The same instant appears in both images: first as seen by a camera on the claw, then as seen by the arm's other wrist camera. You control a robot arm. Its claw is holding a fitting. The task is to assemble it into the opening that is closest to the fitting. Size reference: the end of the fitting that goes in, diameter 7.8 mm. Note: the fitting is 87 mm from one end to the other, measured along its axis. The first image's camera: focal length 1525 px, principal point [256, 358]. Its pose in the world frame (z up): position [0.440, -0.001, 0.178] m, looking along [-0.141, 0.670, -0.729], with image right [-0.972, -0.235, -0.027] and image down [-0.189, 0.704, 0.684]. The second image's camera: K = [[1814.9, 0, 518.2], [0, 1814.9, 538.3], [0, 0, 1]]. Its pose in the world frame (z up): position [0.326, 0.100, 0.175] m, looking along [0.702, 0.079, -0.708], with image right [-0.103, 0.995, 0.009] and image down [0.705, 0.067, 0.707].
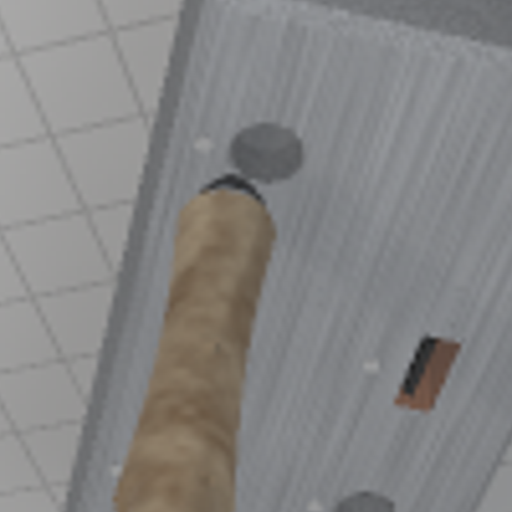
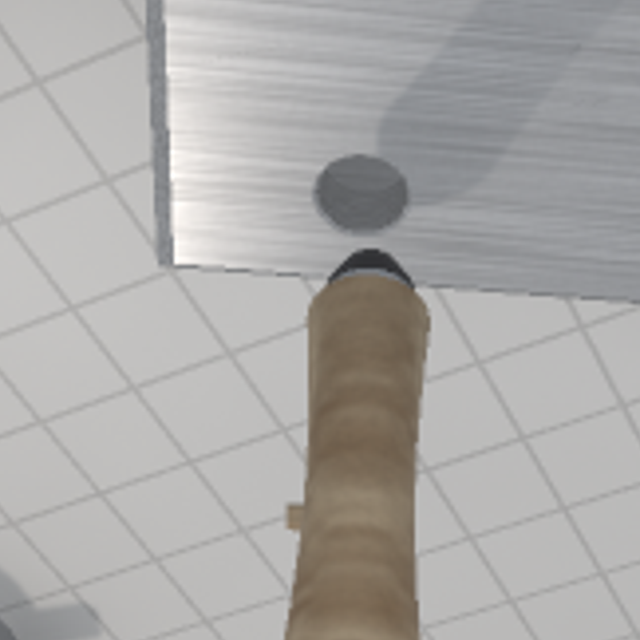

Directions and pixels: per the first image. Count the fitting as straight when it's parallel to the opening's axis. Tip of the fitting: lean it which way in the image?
Left
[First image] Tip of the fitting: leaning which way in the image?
Right
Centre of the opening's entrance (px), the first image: [267, 155]
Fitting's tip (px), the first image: [233, 192]
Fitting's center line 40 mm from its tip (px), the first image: [182, 462]
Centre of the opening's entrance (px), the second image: [361, 197]
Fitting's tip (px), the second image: [371, 269]
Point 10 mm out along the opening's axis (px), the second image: [355, 264]
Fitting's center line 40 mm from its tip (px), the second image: [353, 628]
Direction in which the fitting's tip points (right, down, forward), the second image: [-0.02, -0.76, 0.65]
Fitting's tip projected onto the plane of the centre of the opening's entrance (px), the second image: [374, 228]
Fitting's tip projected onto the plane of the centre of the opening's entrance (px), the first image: [235, 159]
